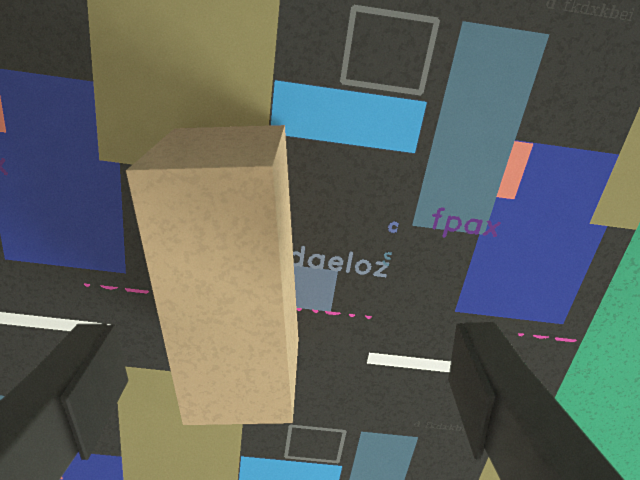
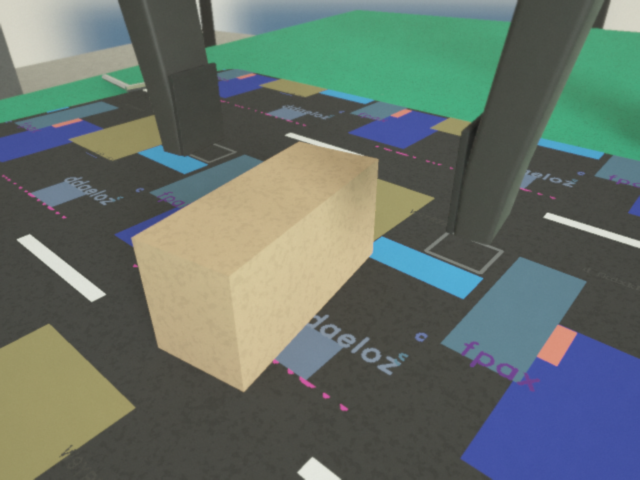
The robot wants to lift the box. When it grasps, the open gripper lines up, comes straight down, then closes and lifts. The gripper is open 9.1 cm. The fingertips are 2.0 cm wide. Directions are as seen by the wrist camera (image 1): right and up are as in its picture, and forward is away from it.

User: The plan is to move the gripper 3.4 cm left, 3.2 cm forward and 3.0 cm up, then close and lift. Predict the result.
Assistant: It's held firmly, and lifts cleanly.

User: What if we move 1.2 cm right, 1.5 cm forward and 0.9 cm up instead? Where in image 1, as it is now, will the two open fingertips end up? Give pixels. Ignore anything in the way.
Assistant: (182, 310) and (478, 309)

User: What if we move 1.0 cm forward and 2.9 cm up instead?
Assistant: (136, 249) and (442, 247)

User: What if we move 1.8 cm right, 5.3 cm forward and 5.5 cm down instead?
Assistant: (225, 460) and (459, 460)

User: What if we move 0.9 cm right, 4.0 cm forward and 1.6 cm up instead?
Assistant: (194, 282) and (446, 281)

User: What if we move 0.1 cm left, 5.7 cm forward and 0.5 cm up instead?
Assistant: (178, 305) and (408, 304)

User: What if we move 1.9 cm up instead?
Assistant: (123, 285) and (452, 284)

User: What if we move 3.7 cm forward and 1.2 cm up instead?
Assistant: (166, 293) and (422, 292)
